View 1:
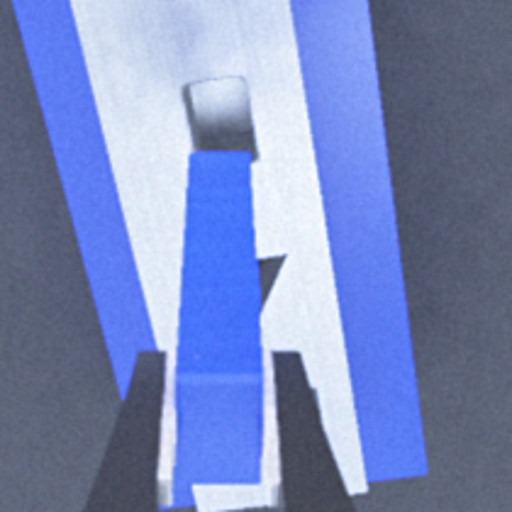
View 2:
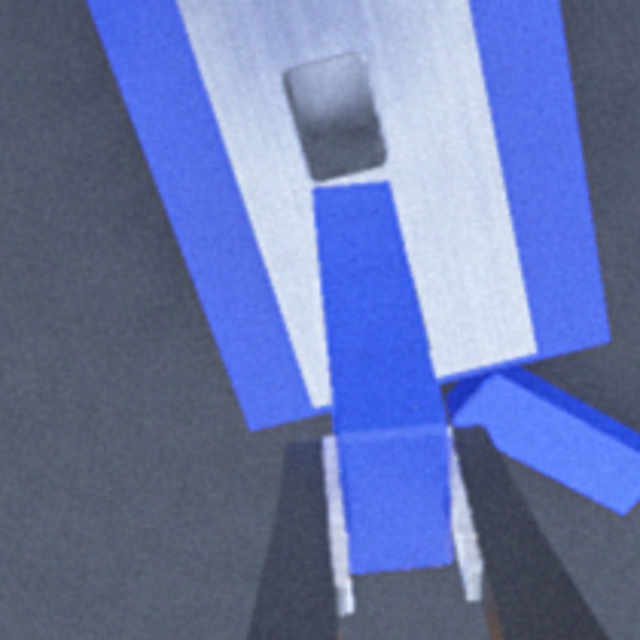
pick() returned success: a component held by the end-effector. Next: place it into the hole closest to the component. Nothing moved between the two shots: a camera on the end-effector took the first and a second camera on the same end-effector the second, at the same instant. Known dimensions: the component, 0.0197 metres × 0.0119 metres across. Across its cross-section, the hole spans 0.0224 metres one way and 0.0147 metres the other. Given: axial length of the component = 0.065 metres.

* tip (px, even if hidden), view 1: x=219, y=195
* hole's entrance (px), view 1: x=220, y=126
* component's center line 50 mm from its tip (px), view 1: x=219, y=365
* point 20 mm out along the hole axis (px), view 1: x=219, y=164
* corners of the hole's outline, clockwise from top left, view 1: x=179, y=86, x=243, y=76, x=259, y=164, x=198, y=173
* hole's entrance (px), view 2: x=336, y=121
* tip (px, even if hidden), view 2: x=354, y=240
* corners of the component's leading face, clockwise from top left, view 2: x=316, y=188, x=385, y=182, x=391, y=289, x=325, y=295
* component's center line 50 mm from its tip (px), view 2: x=385, y=429
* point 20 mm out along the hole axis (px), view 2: x=344, y=171
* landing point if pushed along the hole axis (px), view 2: x=336, y=134
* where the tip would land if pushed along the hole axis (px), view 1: x=220, y=116

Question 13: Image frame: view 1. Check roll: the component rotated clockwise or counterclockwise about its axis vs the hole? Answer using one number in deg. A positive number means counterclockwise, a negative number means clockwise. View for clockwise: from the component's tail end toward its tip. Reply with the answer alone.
-10

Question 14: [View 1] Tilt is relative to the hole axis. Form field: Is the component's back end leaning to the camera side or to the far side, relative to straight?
The back end leans 2° to the far side.

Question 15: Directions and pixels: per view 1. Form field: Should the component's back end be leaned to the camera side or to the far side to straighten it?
The back end should be leaned 2° to the camera side.

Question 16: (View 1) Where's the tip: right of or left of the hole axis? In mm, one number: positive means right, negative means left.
0.0

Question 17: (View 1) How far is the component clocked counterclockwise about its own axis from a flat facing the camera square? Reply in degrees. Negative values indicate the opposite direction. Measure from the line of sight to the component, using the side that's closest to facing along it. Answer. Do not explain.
0

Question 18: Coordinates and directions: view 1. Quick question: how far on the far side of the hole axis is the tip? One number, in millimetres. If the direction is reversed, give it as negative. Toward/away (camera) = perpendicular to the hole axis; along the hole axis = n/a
-2.5

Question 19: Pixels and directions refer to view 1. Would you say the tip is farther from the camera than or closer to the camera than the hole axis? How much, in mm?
closer, 2.5 mm

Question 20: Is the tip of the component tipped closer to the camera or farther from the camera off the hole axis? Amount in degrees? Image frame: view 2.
farther, 2 degrees

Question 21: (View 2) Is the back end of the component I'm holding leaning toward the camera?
Yes.
